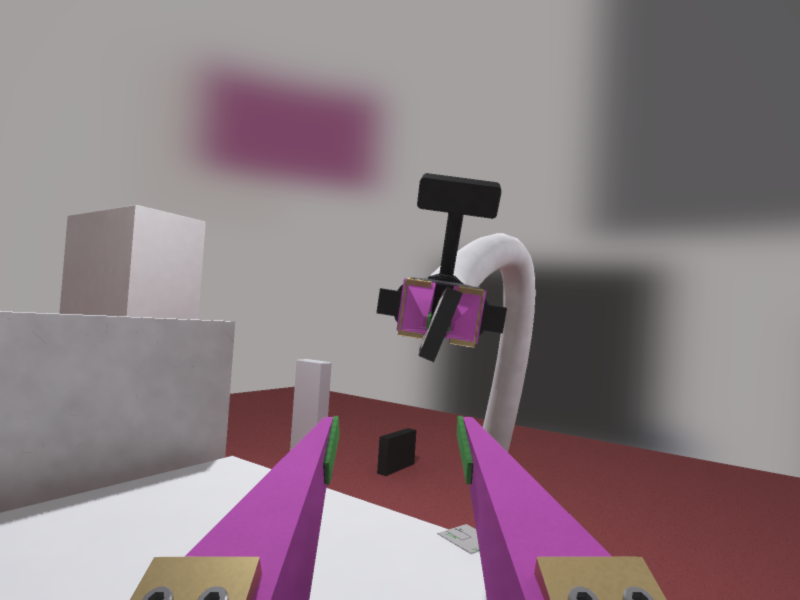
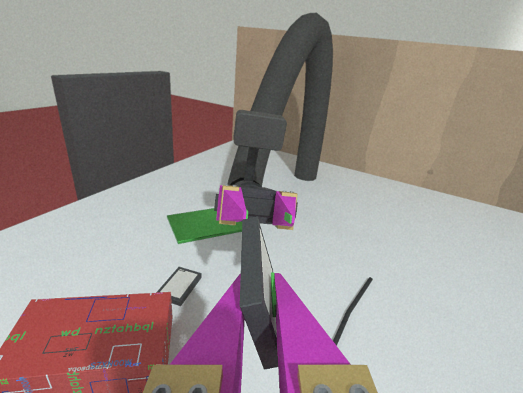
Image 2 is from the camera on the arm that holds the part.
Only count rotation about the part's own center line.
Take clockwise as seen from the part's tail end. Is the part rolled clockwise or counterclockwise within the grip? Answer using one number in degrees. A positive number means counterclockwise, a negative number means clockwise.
14
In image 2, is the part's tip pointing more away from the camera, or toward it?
away
